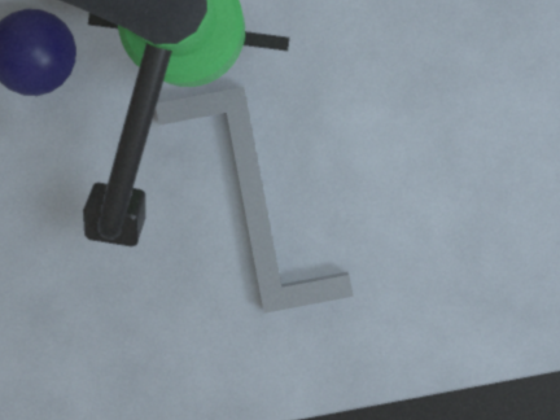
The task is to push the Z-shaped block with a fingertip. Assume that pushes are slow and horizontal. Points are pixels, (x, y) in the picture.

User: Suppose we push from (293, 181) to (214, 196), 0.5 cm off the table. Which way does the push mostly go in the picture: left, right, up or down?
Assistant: left

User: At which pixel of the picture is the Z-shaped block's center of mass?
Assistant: (254, 199)

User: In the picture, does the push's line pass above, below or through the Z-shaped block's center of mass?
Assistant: Above it

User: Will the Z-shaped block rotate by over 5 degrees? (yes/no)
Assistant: yes
